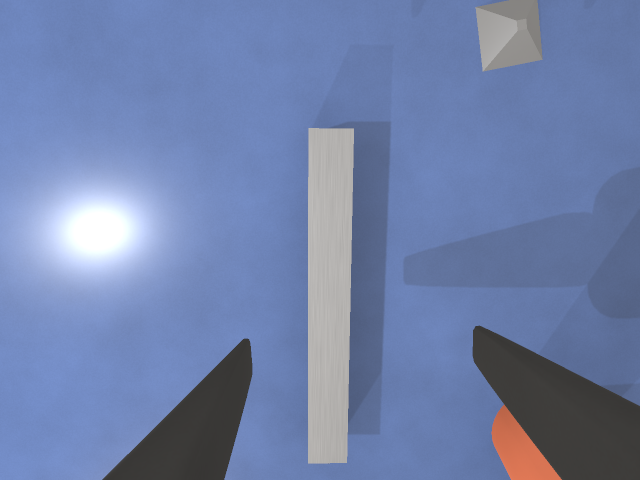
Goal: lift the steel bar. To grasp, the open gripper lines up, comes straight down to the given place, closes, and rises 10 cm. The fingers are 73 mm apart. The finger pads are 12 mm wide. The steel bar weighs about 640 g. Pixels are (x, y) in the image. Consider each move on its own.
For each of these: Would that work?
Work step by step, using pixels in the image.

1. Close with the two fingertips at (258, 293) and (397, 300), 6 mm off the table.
Way in: clear.
The fingers overlap it by 19 mm from their tips.
Width at the pads: 20 mm
Once gripped, the pads press on it head-on.
Weight: about 640 g
Center of mass: (328, 300), 0 mm horizontally from the middle of where it's gripped
The pads can hold that.
Answer: Yes.

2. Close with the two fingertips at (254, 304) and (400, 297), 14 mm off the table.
Way in: clear.
The fingers overlap it by 11 mm from their tips.
Width at the pads: 20 mm
Once gripped, the pads press on it head-on.
Weight: about 640 g
Center of mass: (328, 300), 1 mm horizontally from the middle of where it's gripped
The pads can hold that.
Answer: Yes.

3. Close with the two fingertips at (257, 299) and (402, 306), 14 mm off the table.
Way in: clear.
The fingers overlap it by 10 mm from their tips.
Width at the pads: 20 mm
Once gripped, the pads press on it head-on.
Weight: about 640 g
Center of mass: (328, 300), 1 mm horizontally from the middle of where it's gripped
The pads can hold that.
Answer: Yes.
